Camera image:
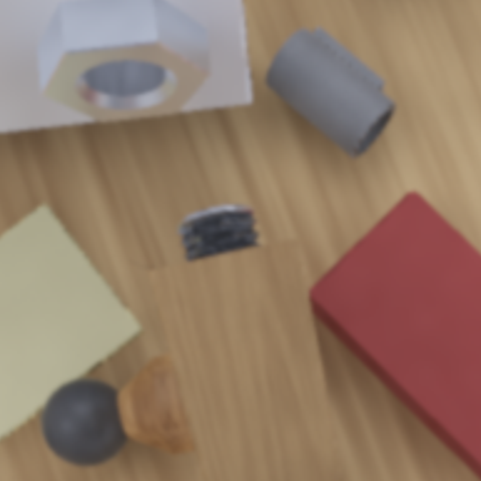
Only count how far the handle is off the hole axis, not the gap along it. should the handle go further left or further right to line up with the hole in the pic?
further left
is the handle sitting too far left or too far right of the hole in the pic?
too far right
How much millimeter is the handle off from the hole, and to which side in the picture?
14.8 mm to the right
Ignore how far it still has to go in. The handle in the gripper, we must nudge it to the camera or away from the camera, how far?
Away from the camera, 3.4 mm.
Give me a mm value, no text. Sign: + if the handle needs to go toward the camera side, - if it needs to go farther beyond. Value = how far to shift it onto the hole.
-3.4
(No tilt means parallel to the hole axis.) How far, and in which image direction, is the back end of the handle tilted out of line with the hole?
6.7° to the right
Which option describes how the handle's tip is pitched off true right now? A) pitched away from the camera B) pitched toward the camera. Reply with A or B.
B
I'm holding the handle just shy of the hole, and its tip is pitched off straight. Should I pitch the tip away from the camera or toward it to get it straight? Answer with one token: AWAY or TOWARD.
AWAY
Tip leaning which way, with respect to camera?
Toward the camera.
